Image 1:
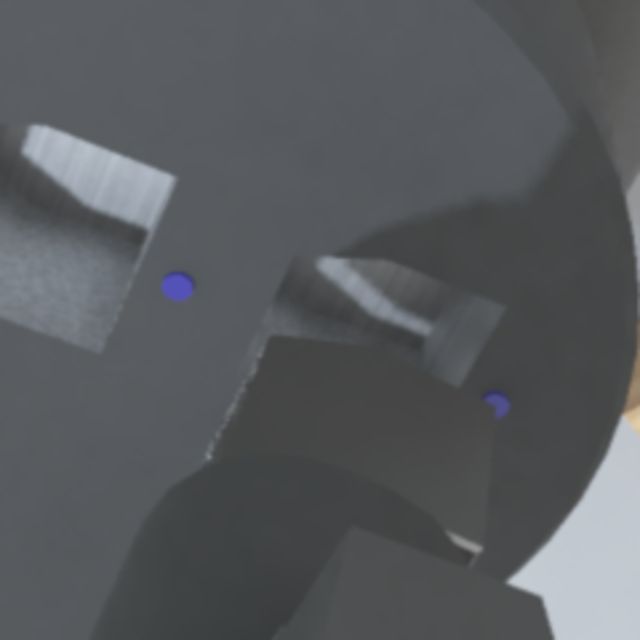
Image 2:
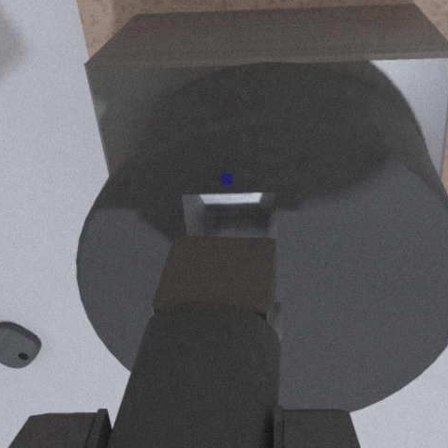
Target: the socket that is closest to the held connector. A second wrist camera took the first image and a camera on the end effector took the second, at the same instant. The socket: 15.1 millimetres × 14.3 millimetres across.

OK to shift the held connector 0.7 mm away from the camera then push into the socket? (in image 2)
Not yet. That move goes the wrong way. Tilt the held connector's tail end 6° toward the camera, pivoting on its tip. Move the held connector 0.7 mm toward the camera. Then guide it straight in.
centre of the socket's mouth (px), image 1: (362, 353)
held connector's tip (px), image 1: (340, 444)
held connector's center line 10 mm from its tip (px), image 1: (312, 550)
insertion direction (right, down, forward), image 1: [-0.02, -0.46, 0.89]
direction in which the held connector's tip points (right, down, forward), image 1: [0.05, -0.37, 0.93]
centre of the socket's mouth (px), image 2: (231, 230)
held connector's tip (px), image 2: (228, 270)
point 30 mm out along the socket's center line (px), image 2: (207, 378)
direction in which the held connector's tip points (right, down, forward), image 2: [0.07, -0.57, 0.82]
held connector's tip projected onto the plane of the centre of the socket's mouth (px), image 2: (234, 233)
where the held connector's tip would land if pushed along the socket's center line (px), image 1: (351, 353)
